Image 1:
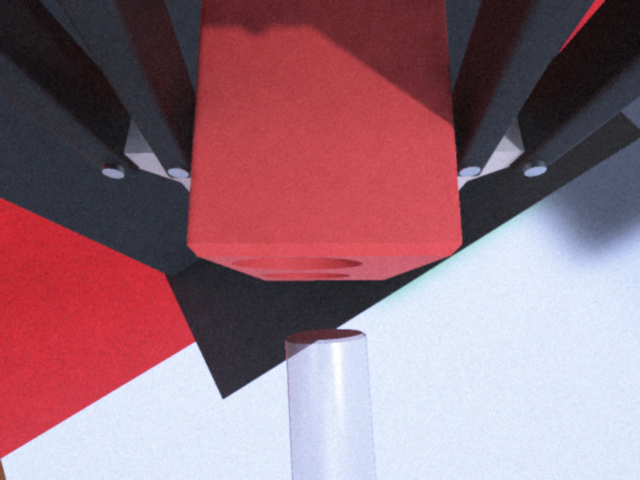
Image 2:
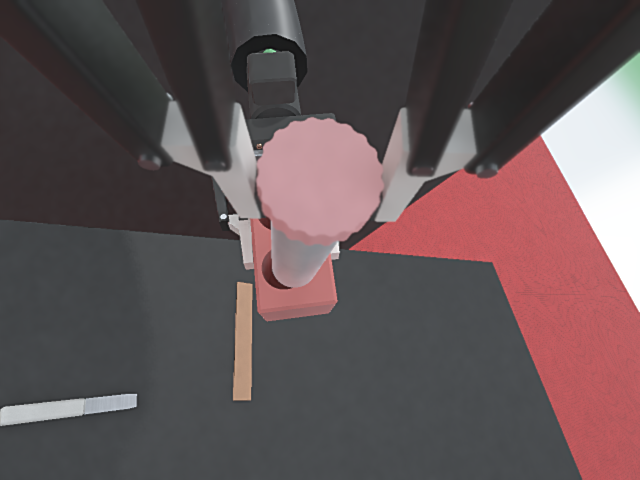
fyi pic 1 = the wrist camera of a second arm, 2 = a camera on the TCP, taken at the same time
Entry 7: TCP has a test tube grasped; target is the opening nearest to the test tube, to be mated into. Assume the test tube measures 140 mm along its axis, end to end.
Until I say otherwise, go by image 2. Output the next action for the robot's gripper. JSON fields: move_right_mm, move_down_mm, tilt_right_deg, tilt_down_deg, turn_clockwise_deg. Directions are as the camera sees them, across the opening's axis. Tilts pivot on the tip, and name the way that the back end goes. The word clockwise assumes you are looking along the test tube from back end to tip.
{"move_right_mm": -7.2, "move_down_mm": -3.1, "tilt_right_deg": -3, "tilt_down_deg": -3, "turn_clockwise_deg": 0}
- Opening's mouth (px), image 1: (306, 276)
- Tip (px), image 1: (325, 334)
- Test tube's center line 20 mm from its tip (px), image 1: (329, 393)
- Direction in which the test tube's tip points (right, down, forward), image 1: [-0.06, -0.99, 0.12]
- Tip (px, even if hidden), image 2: (294, 265)
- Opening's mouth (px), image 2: (284, 267)
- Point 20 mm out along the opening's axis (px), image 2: (283, 260)
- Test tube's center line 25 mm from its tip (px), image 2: (296, 257)
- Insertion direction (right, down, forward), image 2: [-0.07, 0.31, 0.95]
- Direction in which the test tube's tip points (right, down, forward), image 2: [-0.13, 0.26, 0.96]
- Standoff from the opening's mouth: 0.0200 m
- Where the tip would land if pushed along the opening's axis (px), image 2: (294, 271)
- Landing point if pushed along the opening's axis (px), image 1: (325, 276)

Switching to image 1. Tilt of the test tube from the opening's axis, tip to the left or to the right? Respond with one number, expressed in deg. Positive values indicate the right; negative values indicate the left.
-3

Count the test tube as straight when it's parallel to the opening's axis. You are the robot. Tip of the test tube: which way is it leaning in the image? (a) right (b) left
b
